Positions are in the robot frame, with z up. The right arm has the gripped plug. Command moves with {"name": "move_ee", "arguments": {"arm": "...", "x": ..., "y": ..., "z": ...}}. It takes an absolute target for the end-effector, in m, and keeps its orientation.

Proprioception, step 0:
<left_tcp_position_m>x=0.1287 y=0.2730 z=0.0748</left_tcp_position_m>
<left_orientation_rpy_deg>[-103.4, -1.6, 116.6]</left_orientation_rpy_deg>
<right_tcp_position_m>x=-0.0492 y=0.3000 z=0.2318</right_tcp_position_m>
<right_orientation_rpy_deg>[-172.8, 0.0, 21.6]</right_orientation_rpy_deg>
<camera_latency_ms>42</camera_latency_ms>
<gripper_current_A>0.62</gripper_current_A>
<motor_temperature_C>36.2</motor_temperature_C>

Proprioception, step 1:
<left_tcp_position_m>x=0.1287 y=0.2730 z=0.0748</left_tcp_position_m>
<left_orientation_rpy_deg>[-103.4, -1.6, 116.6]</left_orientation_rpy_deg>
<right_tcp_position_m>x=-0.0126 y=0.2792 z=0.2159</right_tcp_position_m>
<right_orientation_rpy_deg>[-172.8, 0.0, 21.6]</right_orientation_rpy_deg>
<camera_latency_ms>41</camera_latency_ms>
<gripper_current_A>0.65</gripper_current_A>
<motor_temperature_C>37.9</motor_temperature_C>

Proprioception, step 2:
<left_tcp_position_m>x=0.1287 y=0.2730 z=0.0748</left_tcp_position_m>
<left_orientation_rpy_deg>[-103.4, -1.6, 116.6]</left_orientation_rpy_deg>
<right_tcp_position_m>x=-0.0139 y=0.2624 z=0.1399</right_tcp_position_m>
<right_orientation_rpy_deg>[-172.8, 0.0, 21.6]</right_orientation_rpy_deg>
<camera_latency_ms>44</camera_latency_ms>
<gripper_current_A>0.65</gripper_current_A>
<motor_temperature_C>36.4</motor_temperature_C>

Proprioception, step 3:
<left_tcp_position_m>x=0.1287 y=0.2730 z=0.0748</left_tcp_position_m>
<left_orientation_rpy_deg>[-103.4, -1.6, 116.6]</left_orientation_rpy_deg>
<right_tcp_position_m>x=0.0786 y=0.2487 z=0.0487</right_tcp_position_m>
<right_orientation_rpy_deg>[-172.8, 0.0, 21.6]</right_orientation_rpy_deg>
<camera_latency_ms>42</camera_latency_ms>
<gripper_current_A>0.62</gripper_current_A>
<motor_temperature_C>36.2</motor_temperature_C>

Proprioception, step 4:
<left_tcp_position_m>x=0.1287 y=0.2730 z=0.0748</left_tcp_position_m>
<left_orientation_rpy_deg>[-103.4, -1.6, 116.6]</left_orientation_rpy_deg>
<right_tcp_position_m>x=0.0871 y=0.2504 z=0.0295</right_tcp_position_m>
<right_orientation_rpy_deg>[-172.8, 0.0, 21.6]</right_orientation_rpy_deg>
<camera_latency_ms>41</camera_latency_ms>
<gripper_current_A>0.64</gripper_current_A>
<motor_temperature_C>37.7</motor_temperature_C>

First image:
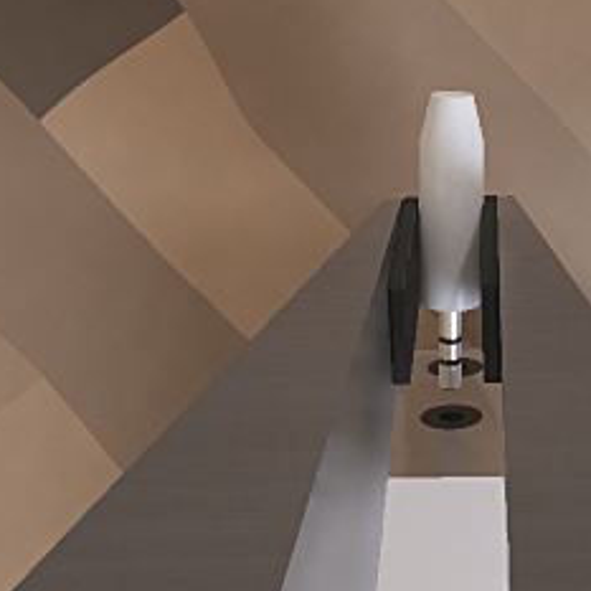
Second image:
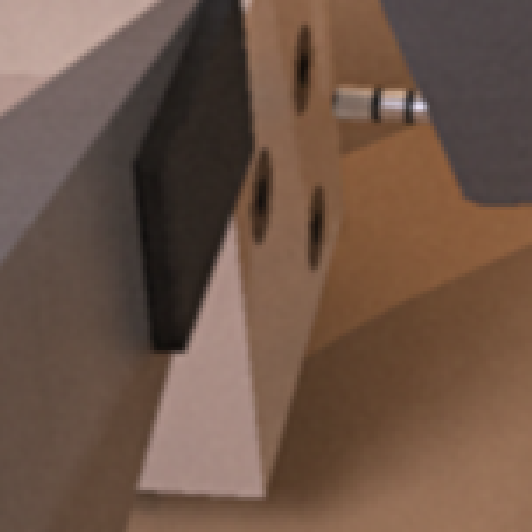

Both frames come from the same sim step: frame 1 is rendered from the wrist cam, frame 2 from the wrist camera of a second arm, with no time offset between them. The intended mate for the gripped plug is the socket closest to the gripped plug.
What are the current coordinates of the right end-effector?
x=0.0871 y=0.2504 z=0.0295
